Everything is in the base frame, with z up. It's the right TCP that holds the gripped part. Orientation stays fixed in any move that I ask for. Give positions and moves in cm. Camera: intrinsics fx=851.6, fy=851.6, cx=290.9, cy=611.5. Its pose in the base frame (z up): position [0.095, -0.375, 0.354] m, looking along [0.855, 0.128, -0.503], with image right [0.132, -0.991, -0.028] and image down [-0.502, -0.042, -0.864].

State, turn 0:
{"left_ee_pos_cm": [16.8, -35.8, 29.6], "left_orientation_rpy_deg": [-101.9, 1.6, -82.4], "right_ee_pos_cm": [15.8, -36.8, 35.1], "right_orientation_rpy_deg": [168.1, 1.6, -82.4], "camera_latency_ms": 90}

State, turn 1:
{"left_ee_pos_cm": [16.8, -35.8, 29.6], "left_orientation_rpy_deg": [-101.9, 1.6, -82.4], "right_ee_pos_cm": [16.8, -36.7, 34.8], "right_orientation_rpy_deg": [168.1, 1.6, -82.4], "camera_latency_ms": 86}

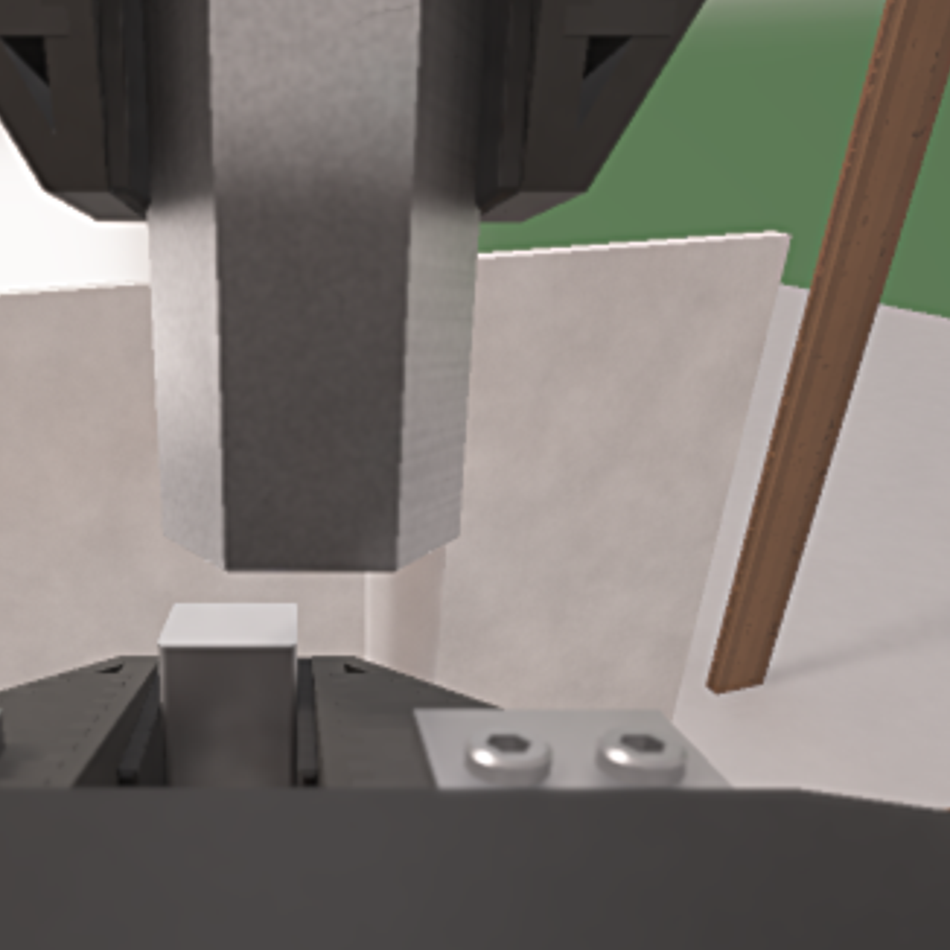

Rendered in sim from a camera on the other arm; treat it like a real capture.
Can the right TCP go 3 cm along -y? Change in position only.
[0.0, -3.0, 0.0]
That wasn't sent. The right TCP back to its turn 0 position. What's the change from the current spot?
[-1.0, -0.1, 0.3]
